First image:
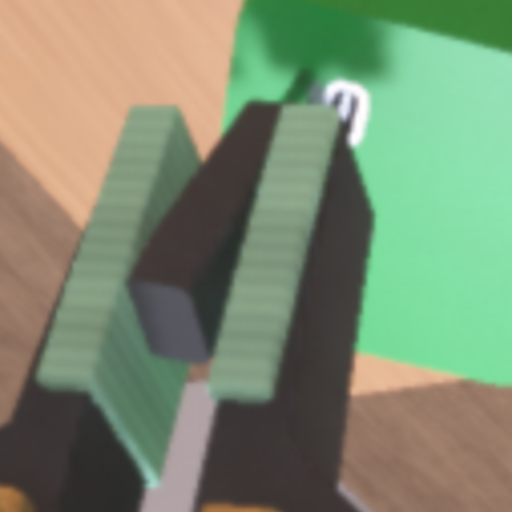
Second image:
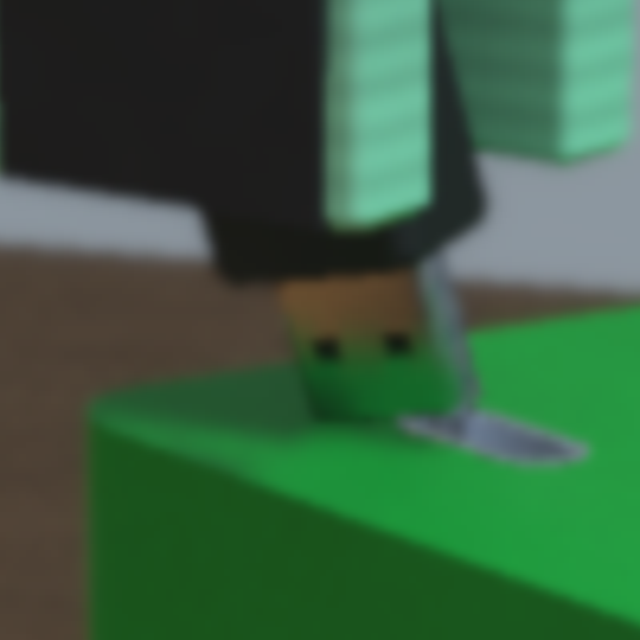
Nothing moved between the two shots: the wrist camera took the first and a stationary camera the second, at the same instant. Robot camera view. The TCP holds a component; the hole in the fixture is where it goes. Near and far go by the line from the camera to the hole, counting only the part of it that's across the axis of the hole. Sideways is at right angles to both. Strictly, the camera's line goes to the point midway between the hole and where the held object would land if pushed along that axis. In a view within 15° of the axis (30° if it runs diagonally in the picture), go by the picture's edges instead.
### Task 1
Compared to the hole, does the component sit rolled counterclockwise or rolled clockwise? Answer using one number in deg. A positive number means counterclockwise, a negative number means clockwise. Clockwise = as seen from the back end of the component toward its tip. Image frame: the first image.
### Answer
21

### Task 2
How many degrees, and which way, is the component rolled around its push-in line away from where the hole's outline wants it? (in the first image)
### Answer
21° counterclockwise.

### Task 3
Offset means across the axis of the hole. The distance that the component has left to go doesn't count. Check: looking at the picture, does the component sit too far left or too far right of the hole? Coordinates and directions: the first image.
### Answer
Too far left

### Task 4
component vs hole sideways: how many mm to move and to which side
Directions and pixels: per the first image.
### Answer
3 mm, right

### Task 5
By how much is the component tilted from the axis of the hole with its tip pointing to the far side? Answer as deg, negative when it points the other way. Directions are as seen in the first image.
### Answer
7

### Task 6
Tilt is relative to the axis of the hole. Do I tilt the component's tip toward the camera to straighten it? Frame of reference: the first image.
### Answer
Yes.

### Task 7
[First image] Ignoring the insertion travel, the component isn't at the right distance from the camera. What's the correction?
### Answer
Move it farther from the camera.
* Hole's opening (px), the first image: [342, 115]
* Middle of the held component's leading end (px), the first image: [314, 100]
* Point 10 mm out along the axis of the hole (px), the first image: [323, 189]
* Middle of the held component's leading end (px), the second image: [398, 411]
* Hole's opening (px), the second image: [493, 436]
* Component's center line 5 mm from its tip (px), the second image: [367, 298]
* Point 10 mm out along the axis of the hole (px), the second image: [496, 201]
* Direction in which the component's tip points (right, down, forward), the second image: [0.22, 0.89, 0.39]
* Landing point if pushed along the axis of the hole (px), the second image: [397, 434]
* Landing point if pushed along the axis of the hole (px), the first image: [316, 93]

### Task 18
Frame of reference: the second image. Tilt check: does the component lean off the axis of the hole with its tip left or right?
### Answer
Right

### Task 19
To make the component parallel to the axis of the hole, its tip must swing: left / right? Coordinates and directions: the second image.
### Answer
Left
